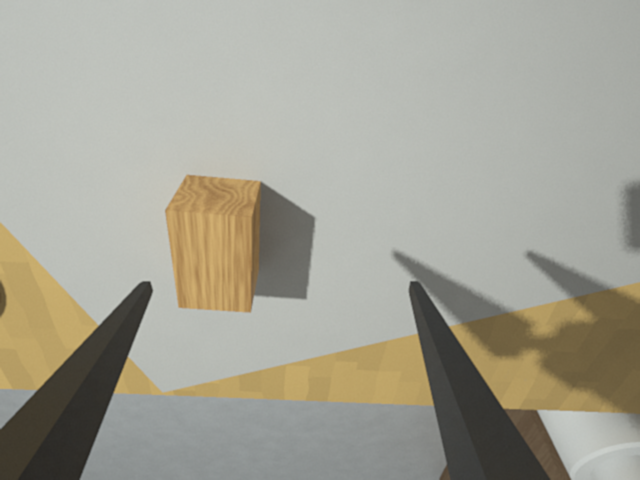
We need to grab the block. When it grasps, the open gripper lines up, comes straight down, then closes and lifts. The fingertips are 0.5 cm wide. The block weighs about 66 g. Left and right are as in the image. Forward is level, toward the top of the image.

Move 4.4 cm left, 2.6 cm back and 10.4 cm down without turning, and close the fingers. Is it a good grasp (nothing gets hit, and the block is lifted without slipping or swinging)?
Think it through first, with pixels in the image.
Open fingertips: (146, 194) and (286, 194)
Their height above the table: 1.5 cm
Way in: clear.
The fingers overlap it by 2.5 cm from their tips.
Width at the pads: 4.2 cm
Once gripped, the pads press on it head-on.
Weight: about 66 g
Center of mass: (219, 244), 3.2 cm horizontally from the middle of where it's gripped
The pads can hold that.
Answer: Yes

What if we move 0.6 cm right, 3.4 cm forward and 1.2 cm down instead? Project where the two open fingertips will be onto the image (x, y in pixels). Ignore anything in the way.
(158, 162) and (437, 163)

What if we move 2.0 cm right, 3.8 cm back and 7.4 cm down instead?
(258, 245) and (410, 245)

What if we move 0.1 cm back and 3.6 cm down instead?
(184, 223) and (390, 223)

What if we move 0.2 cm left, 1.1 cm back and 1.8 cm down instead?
(171, 274) and (389, 274)

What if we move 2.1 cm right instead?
(222, 285) and (478, 285)

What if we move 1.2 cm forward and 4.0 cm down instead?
(180, 186) and (392, 186)

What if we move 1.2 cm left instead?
(111, 286) and (369, 286)
